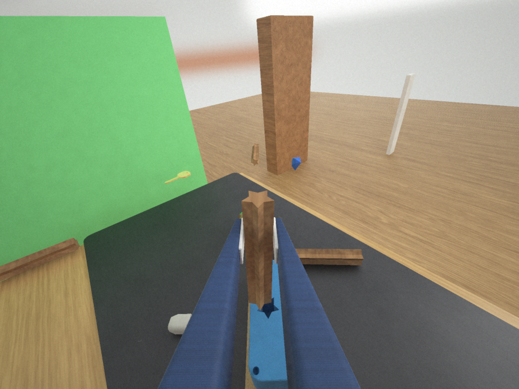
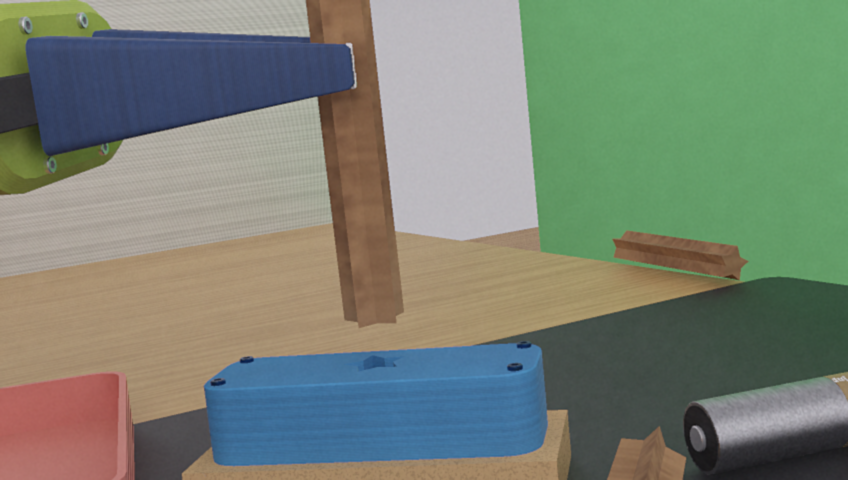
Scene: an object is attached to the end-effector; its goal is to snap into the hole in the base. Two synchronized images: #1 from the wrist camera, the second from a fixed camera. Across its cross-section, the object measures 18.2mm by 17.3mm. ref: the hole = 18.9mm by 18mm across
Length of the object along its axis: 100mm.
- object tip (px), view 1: (260, 299)
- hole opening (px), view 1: (267, 306)
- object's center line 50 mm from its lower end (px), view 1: (259, 257)
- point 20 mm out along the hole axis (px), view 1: (266, 293)
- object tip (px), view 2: (375, 318)
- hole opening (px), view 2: (375, 362)
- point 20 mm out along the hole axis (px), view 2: (367, 296)
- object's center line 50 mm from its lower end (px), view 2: (356, 153)
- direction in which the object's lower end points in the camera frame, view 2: [0.10, 0.97, 0.21]
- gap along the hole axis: 12 mm
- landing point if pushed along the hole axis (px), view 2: (379, 357)
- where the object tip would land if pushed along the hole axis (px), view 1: (261, 307)
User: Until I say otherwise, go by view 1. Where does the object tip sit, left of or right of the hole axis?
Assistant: left
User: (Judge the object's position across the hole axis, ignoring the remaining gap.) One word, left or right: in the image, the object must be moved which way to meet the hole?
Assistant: right
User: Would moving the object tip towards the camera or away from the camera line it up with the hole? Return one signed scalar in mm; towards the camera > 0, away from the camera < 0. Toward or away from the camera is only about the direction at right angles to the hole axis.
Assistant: 1
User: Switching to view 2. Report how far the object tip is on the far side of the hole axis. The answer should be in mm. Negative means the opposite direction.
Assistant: 5
